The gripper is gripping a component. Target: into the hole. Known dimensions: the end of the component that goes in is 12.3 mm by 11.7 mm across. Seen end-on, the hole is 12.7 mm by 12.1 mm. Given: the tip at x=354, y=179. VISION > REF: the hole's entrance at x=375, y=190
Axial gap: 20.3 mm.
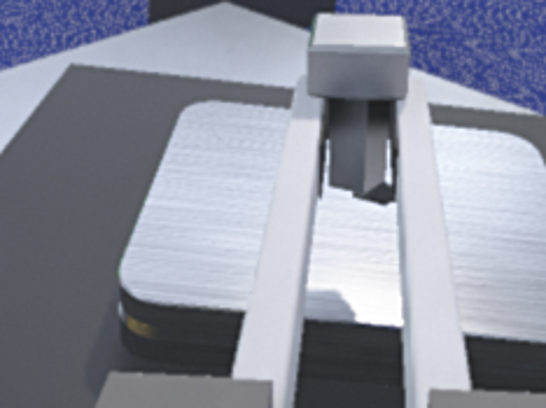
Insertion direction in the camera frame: [-0.11, 0.87, 0.47]
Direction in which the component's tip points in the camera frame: [-0.01, 0.88, 0.47]
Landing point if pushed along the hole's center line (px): x=342, y=258
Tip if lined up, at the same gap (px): x=387, y=119

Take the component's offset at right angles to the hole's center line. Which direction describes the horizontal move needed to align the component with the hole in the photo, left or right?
Right

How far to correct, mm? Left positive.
-5.0 mm

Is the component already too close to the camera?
Yes

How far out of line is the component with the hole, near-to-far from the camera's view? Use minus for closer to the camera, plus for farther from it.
-29.9 mm

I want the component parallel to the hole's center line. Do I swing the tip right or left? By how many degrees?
Left, 6 degrees
